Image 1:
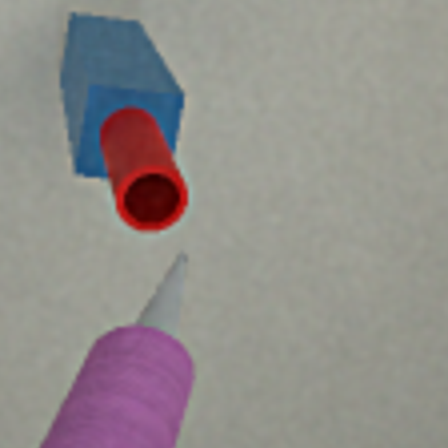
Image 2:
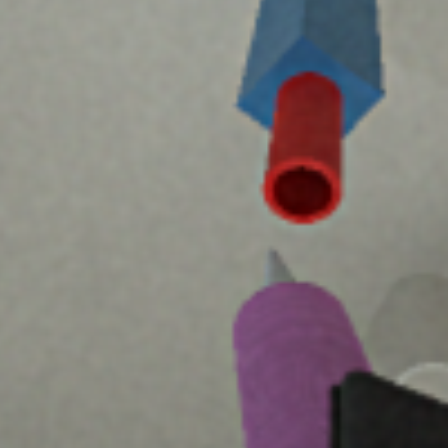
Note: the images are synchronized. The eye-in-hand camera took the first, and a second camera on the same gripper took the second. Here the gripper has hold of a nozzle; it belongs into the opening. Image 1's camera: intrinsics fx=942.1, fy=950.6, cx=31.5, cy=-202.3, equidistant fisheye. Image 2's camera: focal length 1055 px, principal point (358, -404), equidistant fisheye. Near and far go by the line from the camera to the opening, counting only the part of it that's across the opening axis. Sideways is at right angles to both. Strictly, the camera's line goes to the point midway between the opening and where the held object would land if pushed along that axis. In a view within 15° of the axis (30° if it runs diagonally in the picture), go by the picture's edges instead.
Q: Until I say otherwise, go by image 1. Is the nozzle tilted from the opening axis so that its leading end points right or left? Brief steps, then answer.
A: Leading end at (182, 257)
50 mm back along its center line: (129, 397)
If it were straight, that would be at (234, 392)
The difference has a component of 99.9 px left
At about 6.68 px/mm, that's 99.9 / 6.68 = 15.0 mm
Its rear end leans asin(15.0 / 50) = 17° that way, so its leading end points right
Answer: right

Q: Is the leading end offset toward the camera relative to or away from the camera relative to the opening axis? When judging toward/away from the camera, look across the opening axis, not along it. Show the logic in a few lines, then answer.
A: Image 1: leading end at (182, 257), opening at (152, 199)
Image 2: leading end at (271, 254), opening at (302, 191)
Let g be the gap along the axis, d the offset away from image 1's camera, and s the offset to the right in image 1
s ≈ 1.8 mm
In image 1 it looks 13.2 mm out along the axis: 0.4 g + 0.92 d - 0.01 s = 13.2
In image 2 it looks 12.7 mm out along the axis: 0.5 g - 0.09 d + 0.86 s = 12.7
Solving: g = 23.1 mm, d = 4.3 mm
Answer: away
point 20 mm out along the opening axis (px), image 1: (165, 235)
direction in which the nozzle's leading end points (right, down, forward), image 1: [0.30, 0.01, 0.95]
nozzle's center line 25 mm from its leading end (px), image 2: (282, 296)
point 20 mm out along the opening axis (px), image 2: (298, 242)
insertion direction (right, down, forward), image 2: [-0.01, 0.04, 1.00]
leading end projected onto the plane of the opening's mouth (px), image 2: (279, 195)
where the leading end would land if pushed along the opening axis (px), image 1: (166, 213)

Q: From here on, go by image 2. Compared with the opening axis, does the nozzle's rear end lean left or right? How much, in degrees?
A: 6° right

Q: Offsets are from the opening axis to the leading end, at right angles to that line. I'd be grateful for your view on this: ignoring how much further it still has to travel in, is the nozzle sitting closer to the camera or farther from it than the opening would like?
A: farther

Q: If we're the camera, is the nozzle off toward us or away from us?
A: away from us
